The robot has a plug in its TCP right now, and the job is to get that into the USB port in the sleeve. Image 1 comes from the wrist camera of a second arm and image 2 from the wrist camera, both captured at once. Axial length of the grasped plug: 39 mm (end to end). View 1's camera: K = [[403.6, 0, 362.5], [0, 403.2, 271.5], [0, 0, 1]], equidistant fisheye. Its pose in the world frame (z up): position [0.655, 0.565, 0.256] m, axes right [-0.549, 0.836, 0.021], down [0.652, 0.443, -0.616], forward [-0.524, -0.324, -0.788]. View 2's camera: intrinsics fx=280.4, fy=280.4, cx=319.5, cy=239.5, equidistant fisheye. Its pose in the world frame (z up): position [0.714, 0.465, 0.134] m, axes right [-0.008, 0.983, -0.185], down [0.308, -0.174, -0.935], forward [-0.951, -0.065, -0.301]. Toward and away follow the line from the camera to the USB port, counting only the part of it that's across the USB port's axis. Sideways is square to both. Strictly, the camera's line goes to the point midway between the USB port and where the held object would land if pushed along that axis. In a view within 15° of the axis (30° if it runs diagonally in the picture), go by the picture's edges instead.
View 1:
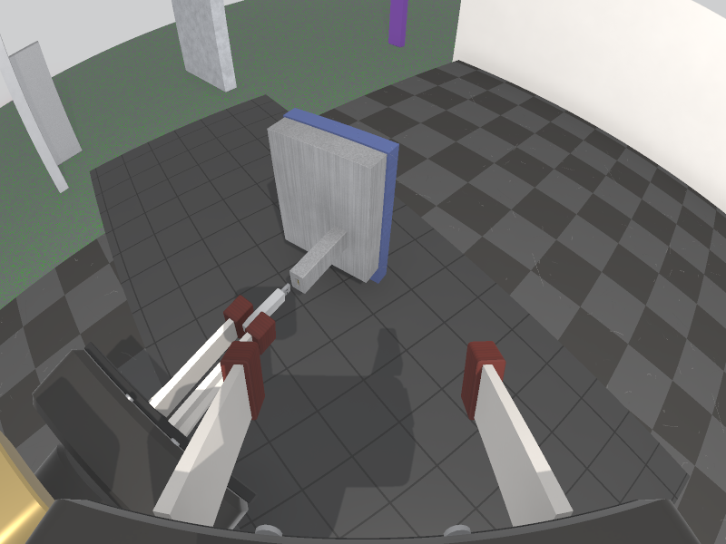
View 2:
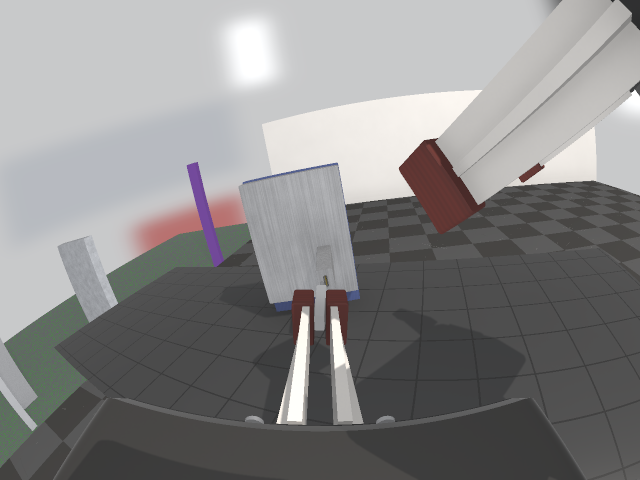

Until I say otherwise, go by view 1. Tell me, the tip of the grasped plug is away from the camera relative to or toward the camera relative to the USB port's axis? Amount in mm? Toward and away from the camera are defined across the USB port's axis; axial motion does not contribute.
away, 2.1 mm

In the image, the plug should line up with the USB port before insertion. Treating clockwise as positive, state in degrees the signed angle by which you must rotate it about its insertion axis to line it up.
-10°

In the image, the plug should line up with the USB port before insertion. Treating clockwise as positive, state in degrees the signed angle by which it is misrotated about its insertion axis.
+10°

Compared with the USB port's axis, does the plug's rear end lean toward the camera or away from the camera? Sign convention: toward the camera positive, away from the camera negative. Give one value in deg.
-2

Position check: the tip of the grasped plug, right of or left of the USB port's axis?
left

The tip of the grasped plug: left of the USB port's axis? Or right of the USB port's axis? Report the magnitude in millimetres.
left, 1.9 mm
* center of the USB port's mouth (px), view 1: (297, 282)
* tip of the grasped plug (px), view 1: (289, 286)
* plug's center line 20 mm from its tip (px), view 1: (267, 308)
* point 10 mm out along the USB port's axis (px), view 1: (287, 293)
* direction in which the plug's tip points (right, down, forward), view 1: [0.58, -0.64, 0.50]
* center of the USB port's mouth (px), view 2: (326, 281)
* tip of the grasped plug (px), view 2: (322, 286)
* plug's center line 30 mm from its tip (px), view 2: (320, 313)
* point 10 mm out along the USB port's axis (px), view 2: (326, 288)
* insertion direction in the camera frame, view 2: [0.01, -0.31, 0.95]
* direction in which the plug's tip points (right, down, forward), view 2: [0.04, -0.33, 0.94]
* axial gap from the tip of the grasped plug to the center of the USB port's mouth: 5.0 mm
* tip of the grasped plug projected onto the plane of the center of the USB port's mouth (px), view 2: (322, 283)
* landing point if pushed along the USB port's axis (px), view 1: (294, 281)

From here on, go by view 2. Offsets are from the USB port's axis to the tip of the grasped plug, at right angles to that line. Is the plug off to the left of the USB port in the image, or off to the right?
It's off to the left.

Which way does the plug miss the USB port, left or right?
left
